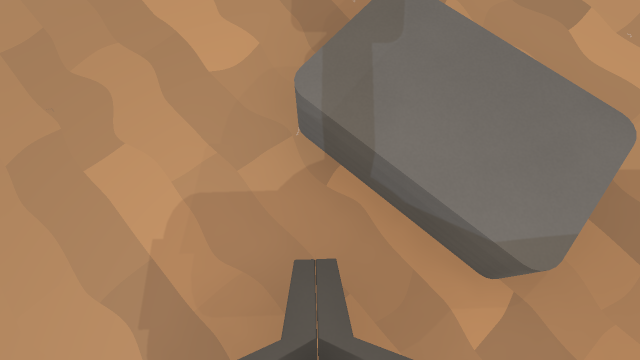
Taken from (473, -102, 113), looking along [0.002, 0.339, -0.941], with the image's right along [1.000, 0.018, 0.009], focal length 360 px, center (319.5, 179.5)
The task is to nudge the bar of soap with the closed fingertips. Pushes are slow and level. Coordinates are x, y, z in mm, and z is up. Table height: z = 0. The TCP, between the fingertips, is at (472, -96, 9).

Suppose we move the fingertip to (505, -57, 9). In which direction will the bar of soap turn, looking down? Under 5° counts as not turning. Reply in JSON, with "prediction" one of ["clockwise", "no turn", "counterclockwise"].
{"prediction": "no turn"}
